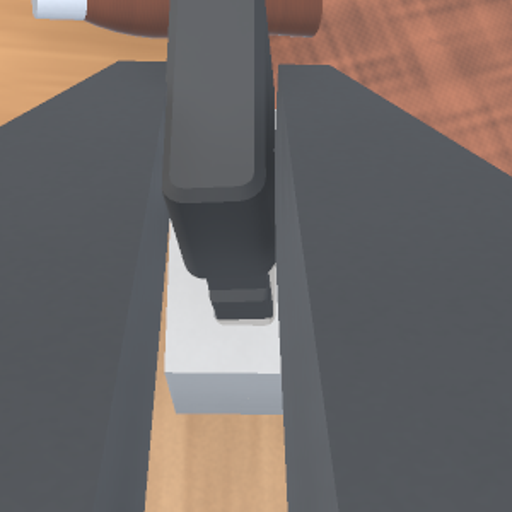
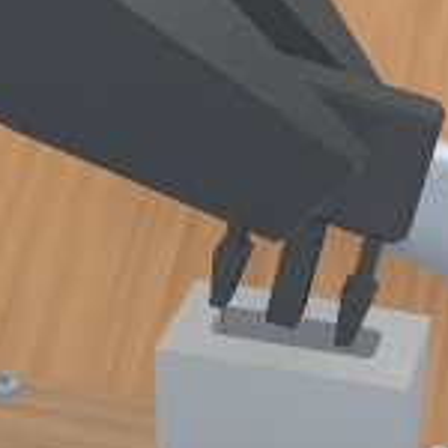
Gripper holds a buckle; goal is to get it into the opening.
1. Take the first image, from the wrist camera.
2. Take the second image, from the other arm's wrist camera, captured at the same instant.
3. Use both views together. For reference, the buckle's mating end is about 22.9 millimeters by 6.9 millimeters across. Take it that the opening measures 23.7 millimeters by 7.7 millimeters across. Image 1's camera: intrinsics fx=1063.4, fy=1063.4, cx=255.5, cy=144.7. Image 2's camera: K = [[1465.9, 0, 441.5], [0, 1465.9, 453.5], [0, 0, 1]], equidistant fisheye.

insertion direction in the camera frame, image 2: [-0.09, 0.79, 0.60]
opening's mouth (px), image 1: (245, 234)
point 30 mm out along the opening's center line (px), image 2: (305, 139)
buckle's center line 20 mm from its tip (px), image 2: (317, 189)
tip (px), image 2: (284, 316)
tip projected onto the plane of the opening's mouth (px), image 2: (283, 329)
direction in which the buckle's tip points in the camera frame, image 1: [0.08, 0.53, 0.84]
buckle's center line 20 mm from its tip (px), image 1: (229, 160)
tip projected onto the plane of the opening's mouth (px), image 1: (244, 248)
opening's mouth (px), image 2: (296, 331)
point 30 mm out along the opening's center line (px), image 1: (250, 144)
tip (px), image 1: (245, 243)

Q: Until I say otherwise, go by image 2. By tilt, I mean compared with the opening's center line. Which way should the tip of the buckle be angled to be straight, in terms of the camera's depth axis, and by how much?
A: Away from the camera, 4°

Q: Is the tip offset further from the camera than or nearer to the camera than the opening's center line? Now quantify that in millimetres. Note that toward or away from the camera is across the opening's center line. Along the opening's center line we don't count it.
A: 0.5 mm further

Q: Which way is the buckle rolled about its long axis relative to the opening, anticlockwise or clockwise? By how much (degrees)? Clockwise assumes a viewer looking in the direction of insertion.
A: 1 degree anticlockwise
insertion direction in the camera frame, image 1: [-0.03, 0.39, 0.92]

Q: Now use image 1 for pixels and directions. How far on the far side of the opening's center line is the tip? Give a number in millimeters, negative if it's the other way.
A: -1.8

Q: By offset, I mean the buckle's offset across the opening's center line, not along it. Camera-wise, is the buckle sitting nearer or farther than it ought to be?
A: nearer
